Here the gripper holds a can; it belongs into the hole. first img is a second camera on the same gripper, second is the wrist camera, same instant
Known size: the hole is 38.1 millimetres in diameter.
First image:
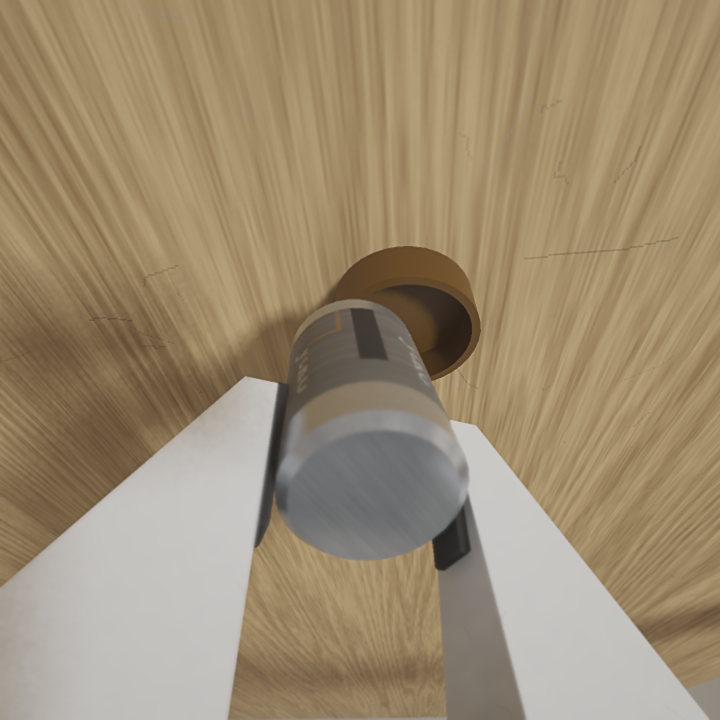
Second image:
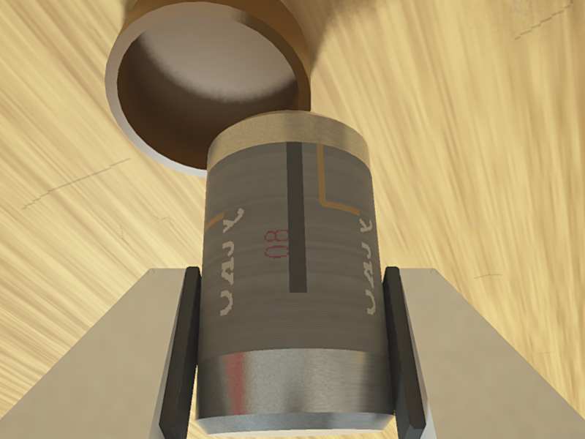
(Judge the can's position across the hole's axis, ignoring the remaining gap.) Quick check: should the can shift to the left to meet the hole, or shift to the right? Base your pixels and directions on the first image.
It should shift to the right.
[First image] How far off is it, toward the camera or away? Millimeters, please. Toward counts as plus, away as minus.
+8 mm
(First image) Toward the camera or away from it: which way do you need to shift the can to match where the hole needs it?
Away
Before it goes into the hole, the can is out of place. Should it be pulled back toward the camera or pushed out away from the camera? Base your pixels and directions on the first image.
Pushed out
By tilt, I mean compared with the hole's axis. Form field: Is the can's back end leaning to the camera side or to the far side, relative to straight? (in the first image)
The back end leans 19° to the camera side.
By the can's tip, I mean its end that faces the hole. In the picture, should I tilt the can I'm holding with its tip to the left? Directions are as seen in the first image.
No
